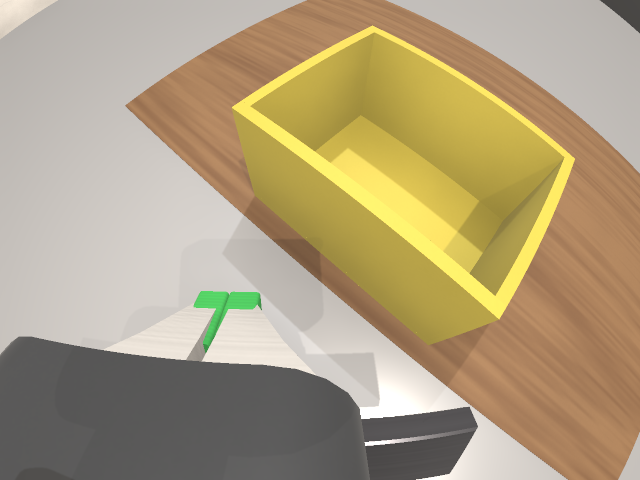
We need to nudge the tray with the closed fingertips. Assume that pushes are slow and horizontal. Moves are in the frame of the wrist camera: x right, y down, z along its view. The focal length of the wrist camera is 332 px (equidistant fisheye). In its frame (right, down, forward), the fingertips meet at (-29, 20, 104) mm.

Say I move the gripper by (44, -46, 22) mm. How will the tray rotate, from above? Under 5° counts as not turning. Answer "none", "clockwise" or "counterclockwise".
clockwise

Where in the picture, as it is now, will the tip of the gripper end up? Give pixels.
(360, 171)

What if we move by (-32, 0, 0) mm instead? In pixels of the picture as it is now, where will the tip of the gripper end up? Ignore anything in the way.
(145, 296)
